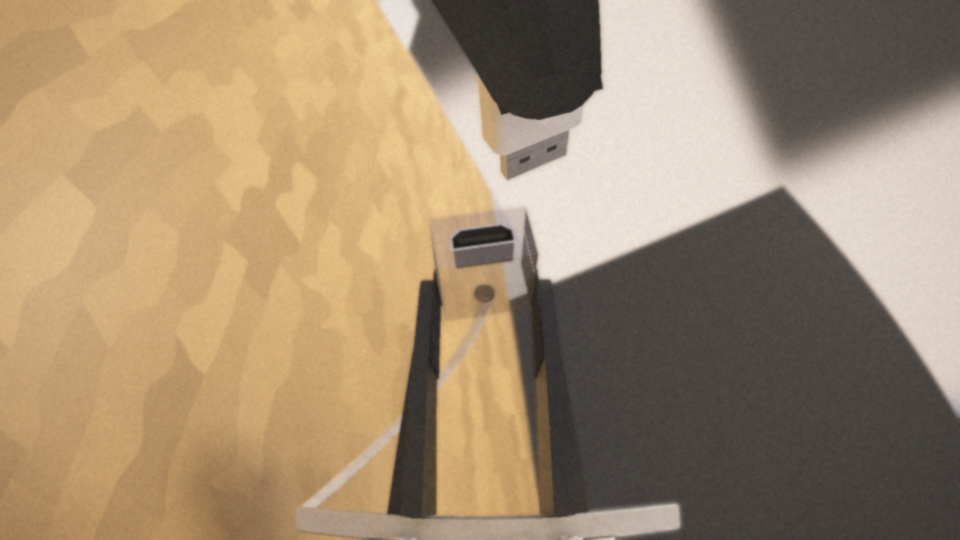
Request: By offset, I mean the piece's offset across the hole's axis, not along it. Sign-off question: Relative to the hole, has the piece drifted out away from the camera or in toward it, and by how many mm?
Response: Out away from the camera, 1.8 mm

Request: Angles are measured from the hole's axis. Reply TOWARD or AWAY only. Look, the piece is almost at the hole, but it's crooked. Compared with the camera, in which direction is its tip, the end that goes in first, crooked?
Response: AWAY

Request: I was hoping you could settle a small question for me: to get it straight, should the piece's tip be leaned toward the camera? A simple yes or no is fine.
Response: Yes

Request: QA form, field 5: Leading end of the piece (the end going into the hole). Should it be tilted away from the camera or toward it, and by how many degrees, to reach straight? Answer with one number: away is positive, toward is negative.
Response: -2°

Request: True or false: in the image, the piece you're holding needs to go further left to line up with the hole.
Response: True

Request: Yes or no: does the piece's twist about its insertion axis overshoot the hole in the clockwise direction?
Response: No
